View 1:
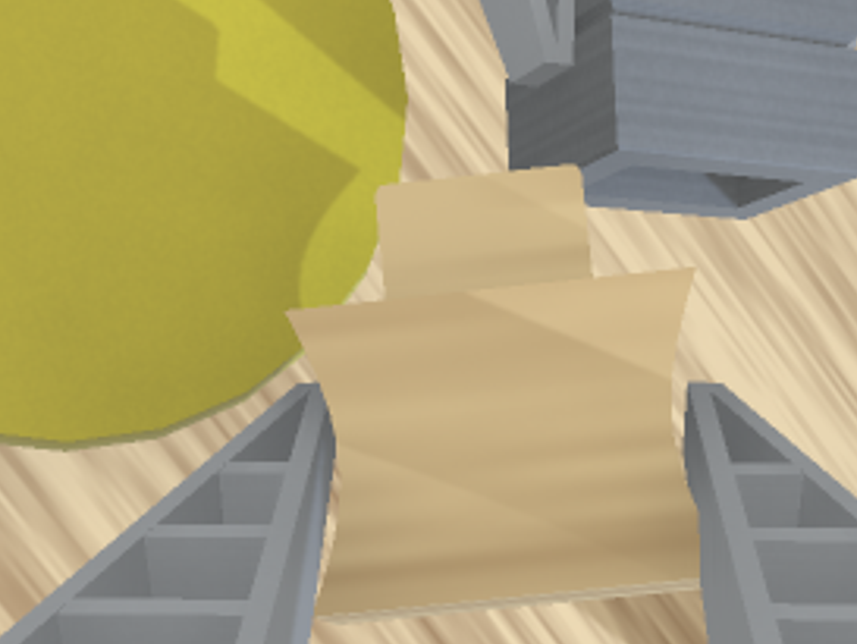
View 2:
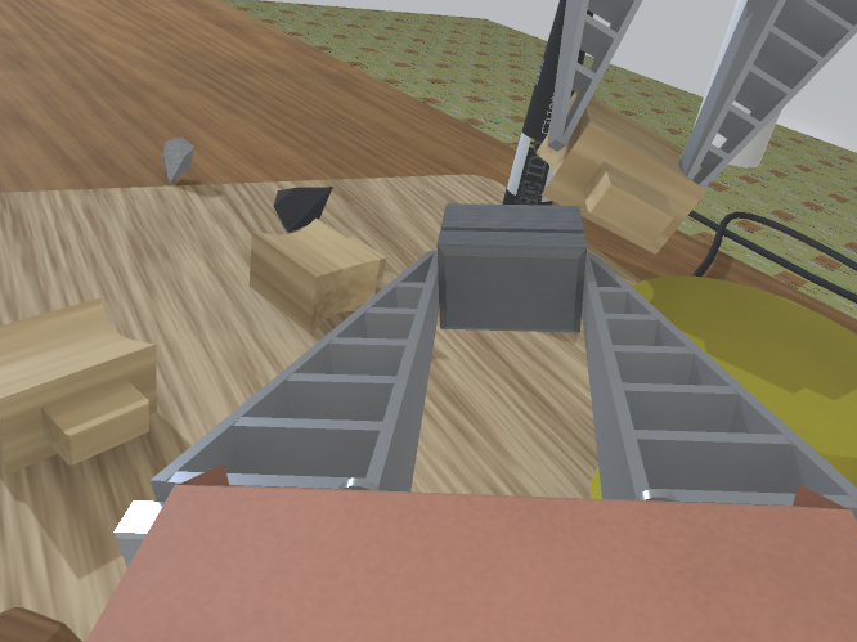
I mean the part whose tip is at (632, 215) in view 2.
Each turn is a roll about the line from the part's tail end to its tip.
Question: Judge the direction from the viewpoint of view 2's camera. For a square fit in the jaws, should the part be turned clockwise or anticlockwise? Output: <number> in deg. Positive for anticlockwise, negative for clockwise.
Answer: 0
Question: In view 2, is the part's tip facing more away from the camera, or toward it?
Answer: Toward
